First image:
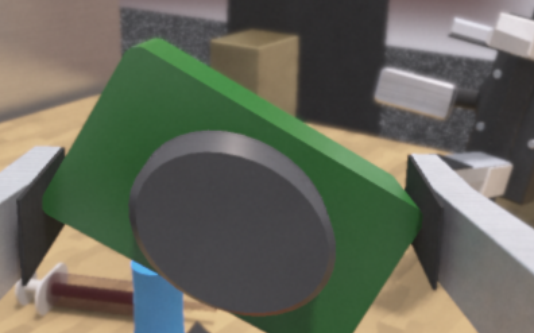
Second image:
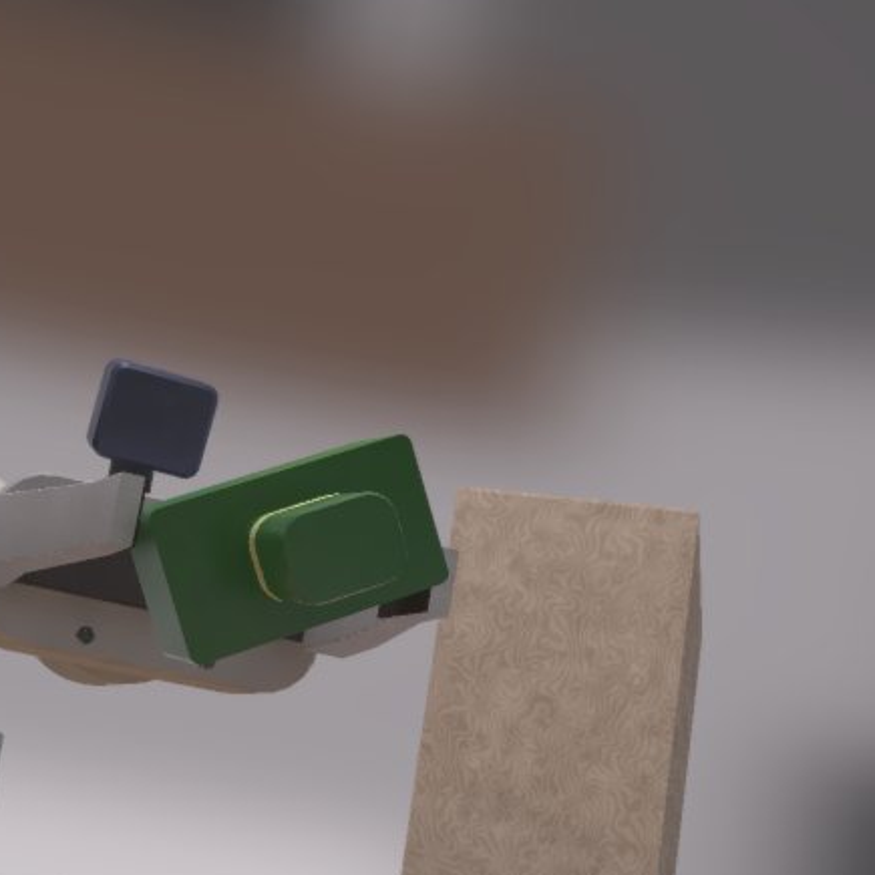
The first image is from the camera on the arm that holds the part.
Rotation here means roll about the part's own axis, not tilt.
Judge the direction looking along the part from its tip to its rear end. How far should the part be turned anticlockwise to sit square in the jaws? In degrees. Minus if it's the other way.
-29

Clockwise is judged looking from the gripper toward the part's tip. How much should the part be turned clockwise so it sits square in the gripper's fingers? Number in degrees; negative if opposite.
-29

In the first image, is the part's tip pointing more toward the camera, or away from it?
away

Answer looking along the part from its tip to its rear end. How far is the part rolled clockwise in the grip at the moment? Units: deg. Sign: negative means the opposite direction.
-29
